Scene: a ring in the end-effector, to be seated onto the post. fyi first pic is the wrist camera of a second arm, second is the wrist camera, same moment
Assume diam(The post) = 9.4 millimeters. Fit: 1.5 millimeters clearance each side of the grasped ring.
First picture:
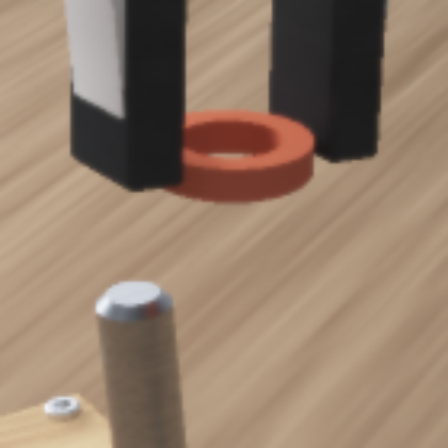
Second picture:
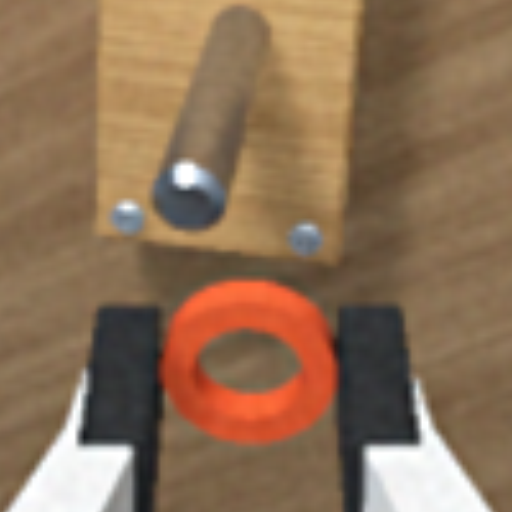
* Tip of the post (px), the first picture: x=133, y=292
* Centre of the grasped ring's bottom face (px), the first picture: x=230, y=172
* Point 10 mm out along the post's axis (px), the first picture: x=125, y=217
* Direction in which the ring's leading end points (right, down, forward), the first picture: [-0.05, 0.86, 0.50]
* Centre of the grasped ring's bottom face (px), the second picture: x=250, y=350
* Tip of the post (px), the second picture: x=186, y=206
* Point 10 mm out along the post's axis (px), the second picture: x=171, y=252
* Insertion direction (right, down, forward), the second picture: [0.13, -0.42, 0.90]
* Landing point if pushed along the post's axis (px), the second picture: x=268, y=270
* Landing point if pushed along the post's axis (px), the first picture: x=239, y=294

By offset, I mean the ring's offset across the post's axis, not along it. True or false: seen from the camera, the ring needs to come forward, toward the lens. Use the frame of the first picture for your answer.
False

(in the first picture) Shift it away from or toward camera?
Away

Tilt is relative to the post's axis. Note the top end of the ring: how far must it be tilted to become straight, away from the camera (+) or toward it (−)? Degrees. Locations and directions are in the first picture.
-2°

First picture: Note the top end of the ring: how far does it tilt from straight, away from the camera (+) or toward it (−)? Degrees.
2°
